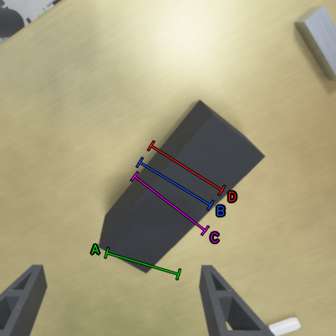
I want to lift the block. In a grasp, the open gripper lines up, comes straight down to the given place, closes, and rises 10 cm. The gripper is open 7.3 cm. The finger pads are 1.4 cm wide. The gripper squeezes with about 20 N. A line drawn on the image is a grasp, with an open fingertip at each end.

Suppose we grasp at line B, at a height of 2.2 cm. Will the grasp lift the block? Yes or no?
Yes
